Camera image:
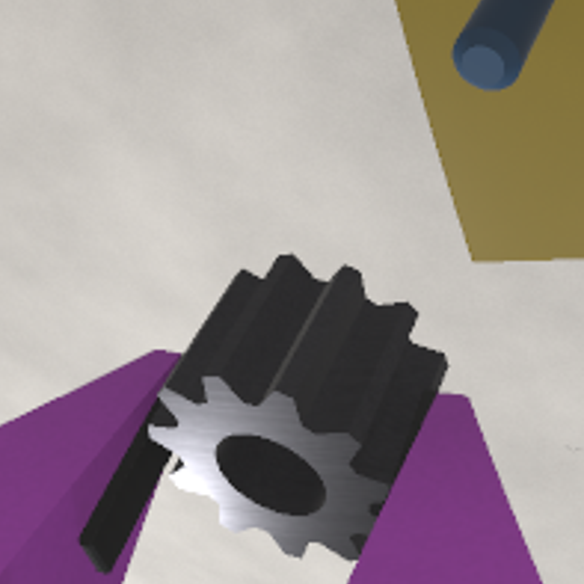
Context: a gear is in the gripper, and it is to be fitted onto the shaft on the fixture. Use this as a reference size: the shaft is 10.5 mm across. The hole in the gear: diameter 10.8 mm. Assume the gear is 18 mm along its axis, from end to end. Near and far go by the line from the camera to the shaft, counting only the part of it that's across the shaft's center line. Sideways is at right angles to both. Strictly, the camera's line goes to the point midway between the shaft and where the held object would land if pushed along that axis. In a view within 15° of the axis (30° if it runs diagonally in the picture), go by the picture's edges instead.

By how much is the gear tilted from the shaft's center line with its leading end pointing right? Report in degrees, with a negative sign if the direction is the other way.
0
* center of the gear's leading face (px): (333, 350)
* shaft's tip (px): (483, 65)
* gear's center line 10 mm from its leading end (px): (299, 416)
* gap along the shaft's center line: 62.0 mm
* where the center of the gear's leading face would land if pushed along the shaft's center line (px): (483, 65)
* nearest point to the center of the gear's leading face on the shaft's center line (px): (333, 350)
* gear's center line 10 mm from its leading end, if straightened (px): (300, 416)
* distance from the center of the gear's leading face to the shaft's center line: 0.0 mm
